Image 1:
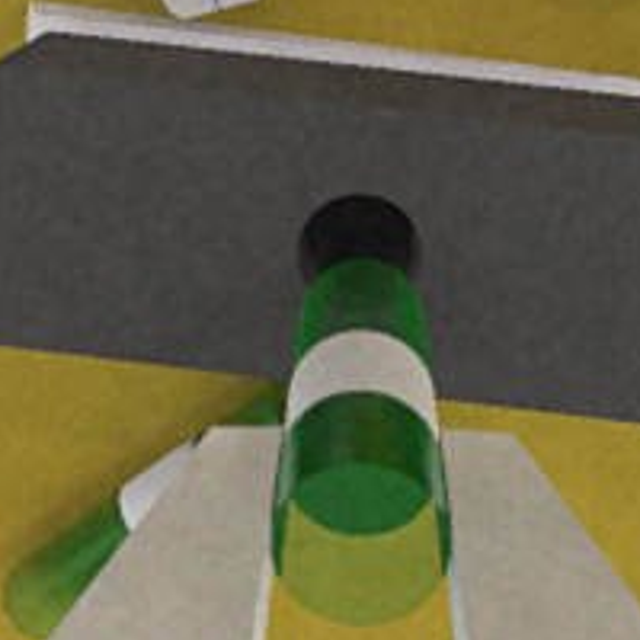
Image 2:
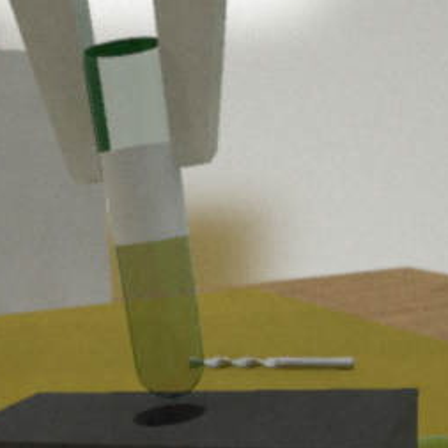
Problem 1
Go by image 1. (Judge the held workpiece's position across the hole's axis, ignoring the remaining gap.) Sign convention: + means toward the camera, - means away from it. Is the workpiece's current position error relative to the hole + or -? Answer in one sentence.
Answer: The error is -.
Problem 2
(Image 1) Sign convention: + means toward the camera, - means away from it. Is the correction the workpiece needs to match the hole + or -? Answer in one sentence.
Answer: The correction is +.
